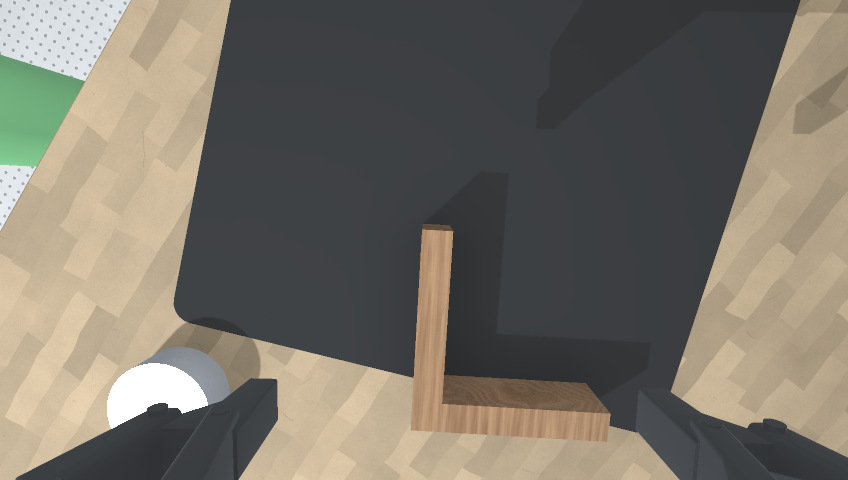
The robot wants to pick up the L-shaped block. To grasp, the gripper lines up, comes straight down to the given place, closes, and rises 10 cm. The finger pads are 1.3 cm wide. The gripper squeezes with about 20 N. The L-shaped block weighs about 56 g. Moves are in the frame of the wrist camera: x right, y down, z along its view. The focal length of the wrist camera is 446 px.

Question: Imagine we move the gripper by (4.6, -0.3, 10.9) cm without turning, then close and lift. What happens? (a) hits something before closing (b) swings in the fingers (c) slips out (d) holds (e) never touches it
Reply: a

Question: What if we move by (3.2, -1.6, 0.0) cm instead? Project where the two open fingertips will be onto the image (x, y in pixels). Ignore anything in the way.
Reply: (387, 347) and (747, 356)

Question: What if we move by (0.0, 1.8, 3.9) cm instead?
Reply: (310, 410) and (588, 417)
